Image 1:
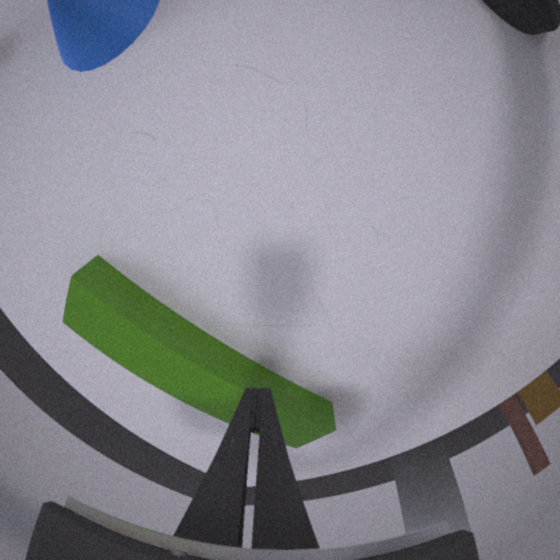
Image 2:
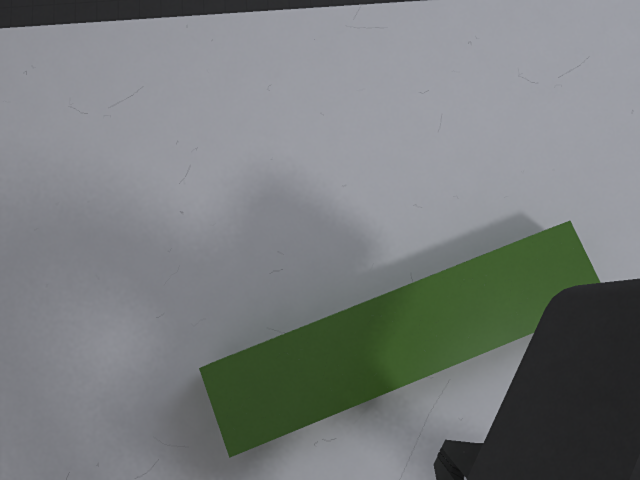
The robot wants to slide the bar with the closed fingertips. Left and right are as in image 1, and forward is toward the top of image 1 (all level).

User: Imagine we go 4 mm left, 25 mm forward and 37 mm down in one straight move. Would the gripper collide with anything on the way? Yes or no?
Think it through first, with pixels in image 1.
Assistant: Path of the gripper's tip: [258, 390] to [254, 302]
Height above the table: 48 mm to 11 mm
Nothing is in the way.
Answer: No
